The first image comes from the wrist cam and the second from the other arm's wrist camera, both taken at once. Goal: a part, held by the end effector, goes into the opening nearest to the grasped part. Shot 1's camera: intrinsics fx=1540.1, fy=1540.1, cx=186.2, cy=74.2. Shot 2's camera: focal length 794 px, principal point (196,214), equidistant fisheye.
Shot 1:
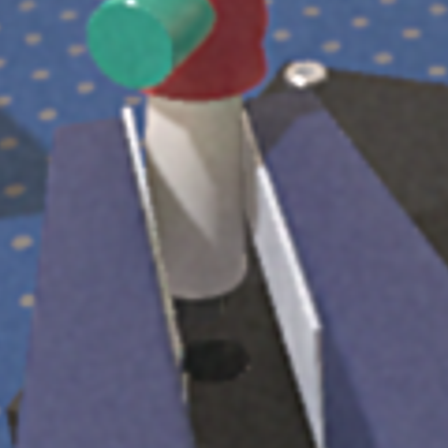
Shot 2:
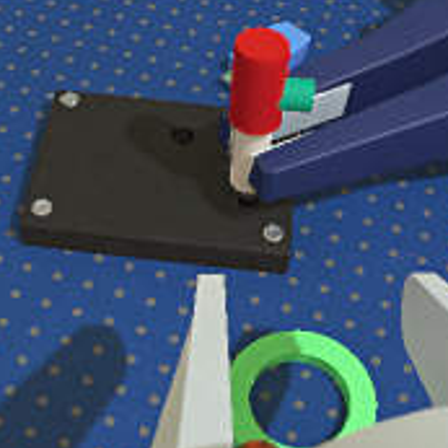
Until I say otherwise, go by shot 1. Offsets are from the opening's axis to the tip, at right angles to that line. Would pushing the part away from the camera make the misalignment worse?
Yes
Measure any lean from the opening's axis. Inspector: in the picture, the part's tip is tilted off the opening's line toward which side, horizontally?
Left
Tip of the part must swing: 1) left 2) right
2
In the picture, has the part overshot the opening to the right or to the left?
It has overshot to the left.
